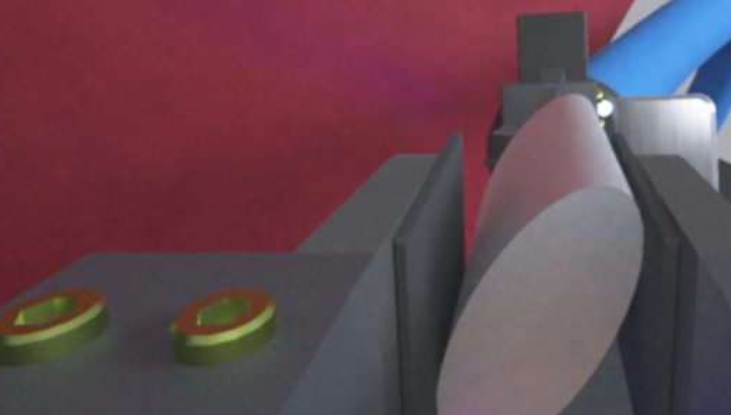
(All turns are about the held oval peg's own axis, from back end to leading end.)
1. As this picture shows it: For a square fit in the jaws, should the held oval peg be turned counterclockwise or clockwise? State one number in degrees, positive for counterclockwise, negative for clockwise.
+28.6

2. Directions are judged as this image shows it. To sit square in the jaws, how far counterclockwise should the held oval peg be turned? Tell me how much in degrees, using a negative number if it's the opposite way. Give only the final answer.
+28.6
